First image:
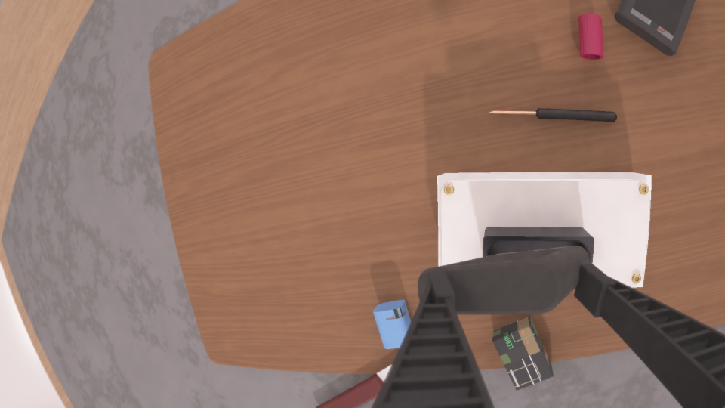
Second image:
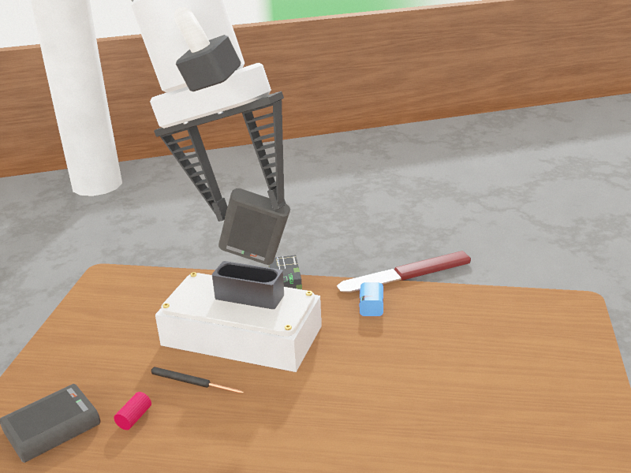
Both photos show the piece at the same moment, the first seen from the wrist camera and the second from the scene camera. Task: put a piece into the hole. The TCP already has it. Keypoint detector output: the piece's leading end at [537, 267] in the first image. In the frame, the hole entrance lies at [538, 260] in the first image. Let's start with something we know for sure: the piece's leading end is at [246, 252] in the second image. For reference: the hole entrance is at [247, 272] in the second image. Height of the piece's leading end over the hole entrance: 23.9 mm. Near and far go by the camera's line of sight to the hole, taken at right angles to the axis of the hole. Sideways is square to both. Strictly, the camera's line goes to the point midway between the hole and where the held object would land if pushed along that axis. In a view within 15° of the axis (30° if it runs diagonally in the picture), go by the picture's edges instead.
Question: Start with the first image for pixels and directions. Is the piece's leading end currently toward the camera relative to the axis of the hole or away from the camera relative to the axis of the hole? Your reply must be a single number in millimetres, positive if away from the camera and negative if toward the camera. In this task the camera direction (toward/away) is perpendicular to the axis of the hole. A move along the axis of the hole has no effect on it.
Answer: -4.6
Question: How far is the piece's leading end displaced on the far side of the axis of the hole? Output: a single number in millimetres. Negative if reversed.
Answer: -4.6
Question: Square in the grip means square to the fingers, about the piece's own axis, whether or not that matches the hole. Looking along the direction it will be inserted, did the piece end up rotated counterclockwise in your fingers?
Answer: Yes
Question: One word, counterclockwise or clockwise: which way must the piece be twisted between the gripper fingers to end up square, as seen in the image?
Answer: clockwise
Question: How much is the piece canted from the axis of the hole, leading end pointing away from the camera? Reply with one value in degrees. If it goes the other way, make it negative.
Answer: 16
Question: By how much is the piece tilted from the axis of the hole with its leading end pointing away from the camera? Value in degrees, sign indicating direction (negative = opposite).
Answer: 16
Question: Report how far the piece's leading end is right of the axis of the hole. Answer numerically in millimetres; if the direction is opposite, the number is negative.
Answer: -1.6
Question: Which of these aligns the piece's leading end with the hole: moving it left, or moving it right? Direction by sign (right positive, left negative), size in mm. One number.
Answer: 1.6
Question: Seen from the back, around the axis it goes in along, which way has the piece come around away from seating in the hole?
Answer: Counterclockwise
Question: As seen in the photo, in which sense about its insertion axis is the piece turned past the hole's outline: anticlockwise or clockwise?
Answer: anticlockwise
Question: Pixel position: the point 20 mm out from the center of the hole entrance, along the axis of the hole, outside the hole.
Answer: [542, 272]
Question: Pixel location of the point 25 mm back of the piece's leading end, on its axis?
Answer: [520, 274]
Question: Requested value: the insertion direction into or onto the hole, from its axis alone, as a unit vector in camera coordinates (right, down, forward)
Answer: [0.34, -0.12, 0.93]
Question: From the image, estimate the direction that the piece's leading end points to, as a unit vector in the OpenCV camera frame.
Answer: [0.66, 0.04, 0.75]
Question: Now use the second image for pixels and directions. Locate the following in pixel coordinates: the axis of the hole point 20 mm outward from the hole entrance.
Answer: [245, 253]
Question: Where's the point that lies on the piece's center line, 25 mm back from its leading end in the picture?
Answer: [251, 232]
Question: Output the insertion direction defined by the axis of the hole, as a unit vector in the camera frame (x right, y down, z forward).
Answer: [0.03, 0.87, 0.50]
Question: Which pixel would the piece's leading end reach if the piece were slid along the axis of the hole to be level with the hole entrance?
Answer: [248, 275]
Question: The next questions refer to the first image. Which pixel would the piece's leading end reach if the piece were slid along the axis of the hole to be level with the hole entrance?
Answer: [533, 253]
